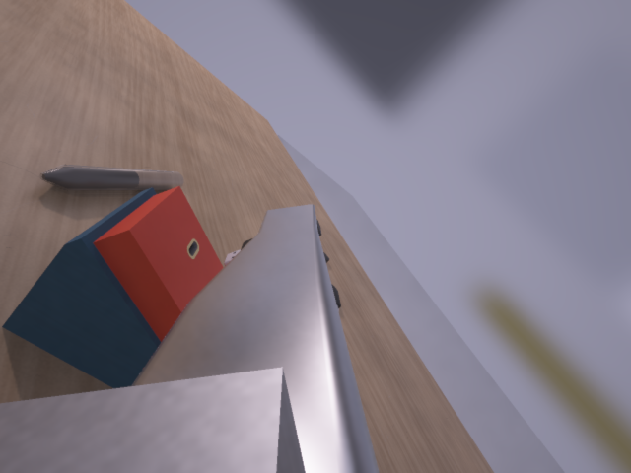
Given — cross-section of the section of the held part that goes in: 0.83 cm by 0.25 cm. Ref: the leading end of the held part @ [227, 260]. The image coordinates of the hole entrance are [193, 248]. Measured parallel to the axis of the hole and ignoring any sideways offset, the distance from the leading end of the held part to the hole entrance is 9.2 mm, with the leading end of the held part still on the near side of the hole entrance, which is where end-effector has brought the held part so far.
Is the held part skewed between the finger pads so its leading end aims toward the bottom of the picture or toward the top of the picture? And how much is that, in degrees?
Down, 13°
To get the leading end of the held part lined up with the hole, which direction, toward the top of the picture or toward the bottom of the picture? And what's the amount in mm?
Up, 8.4 mm
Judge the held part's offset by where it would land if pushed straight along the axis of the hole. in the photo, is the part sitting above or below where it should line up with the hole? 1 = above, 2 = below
2
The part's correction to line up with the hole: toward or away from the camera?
Toward
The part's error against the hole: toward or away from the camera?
Away
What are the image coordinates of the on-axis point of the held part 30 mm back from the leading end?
[301, 233]
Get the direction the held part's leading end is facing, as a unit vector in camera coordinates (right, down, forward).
[-0.93, 0.34, 0.11]
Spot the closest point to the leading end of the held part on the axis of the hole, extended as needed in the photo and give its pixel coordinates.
[216, 240]
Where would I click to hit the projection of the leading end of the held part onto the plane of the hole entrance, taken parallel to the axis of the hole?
[204, 268]
